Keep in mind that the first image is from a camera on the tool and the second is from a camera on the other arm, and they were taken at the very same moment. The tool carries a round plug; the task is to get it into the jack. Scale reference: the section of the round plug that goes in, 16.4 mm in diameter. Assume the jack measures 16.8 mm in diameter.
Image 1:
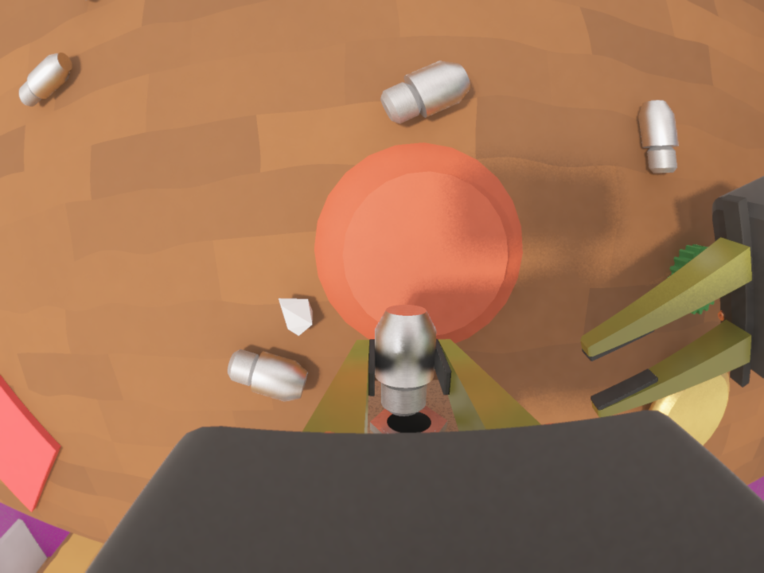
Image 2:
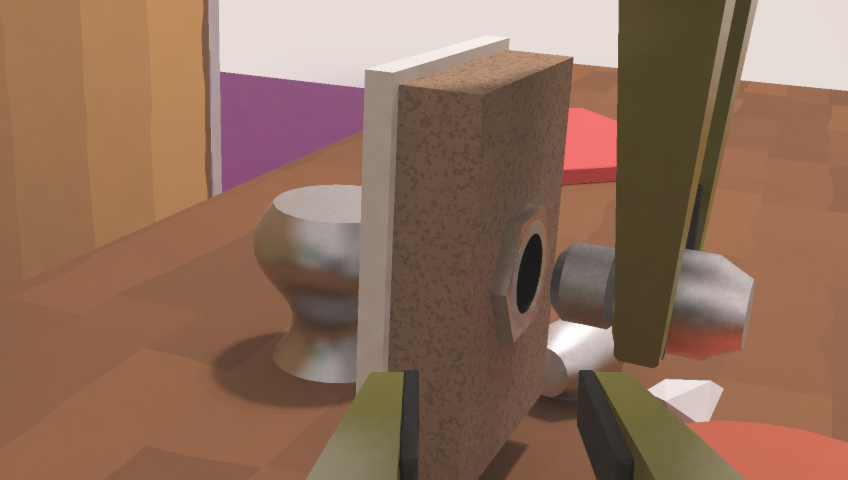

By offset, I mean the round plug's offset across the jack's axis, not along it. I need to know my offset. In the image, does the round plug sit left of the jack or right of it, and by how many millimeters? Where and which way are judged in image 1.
Left of it, 2.3 mm

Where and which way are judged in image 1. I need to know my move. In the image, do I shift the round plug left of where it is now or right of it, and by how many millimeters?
Right of it, 2.3 mm

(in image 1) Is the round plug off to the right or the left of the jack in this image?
The left

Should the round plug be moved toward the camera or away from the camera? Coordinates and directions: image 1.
toward the camera

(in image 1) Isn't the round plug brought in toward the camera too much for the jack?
No
